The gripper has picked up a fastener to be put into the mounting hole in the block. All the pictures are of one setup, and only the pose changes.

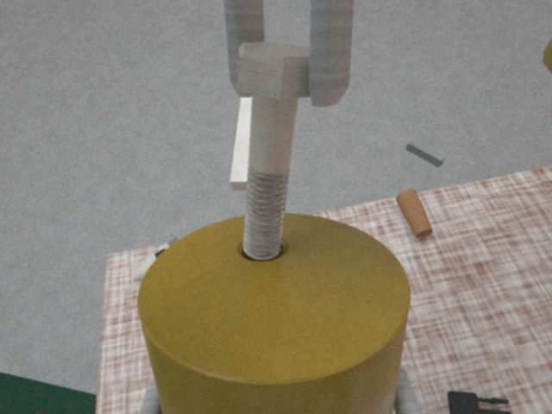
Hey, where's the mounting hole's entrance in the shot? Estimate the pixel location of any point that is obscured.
[262, 246]

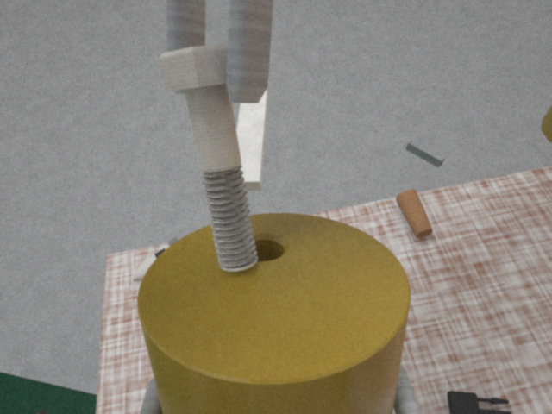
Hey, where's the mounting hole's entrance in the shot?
[262, 246]
